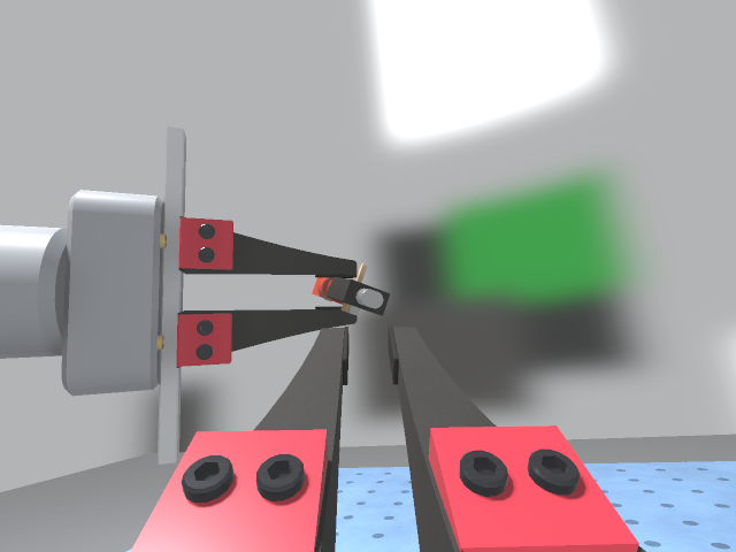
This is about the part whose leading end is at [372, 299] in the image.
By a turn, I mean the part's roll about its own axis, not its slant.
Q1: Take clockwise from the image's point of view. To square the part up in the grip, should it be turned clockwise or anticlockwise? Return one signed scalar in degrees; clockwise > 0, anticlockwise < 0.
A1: -18.9
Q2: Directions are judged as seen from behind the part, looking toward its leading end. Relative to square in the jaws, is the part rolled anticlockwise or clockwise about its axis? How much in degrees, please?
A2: 18.9° anticlockwise
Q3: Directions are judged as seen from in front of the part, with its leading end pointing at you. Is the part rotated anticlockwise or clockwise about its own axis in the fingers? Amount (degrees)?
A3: 18.9° clockwise
